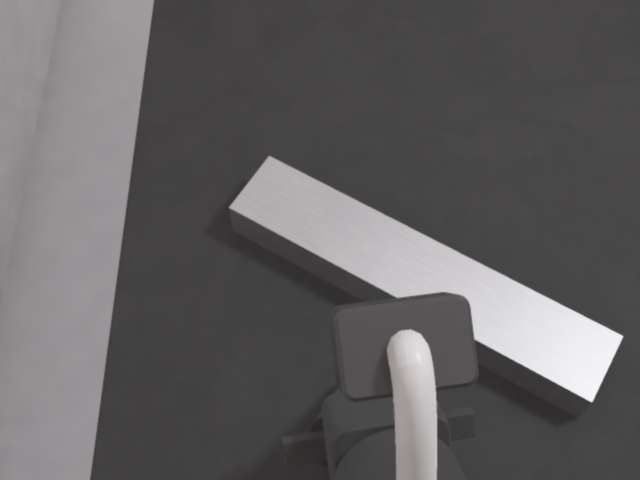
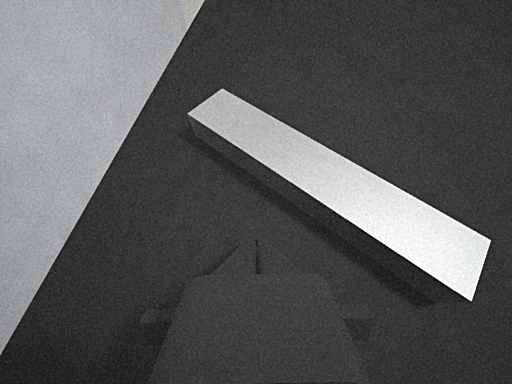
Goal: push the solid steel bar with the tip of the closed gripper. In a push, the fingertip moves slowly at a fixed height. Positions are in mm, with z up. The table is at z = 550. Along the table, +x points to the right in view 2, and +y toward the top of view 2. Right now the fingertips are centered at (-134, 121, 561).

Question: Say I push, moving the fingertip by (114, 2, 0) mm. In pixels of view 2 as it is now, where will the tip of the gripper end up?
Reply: (429, 238)

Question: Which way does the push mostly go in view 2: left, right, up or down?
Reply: right

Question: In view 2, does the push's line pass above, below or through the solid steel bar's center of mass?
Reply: Below it

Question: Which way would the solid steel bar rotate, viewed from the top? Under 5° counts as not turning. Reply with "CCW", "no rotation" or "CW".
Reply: CCW
